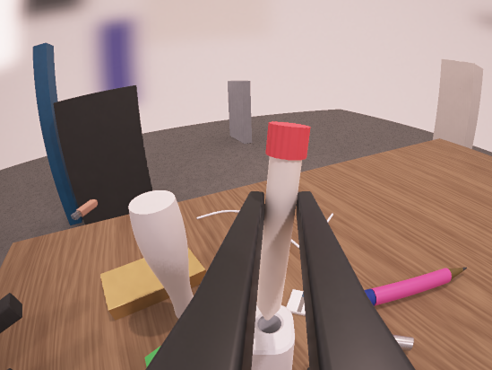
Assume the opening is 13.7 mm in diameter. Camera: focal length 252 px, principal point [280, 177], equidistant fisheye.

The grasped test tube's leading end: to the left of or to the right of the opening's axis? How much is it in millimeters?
1 mm left

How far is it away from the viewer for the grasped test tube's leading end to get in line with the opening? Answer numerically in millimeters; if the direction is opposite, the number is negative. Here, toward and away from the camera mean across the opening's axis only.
0

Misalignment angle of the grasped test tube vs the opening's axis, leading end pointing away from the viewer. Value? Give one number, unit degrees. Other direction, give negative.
-6

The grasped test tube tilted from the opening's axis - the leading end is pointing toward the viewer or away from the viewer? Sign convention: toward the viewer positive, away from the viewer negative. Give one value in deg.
6

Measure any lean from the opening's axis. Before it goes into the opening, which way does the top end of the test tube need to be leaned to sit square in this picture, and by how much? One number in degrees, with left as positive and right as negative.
6°

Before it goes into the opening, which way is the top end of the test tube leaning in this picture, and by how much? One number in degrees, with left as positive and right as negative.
-6°
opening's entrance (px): [269, 322]
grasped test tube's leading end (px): [267, 318]
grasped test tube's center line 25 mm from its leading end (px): [271, 286]
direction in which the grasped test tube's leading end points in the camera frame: [-0.10, 0.95, 0.30]
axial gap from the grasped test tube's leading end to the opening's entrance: 5 mm
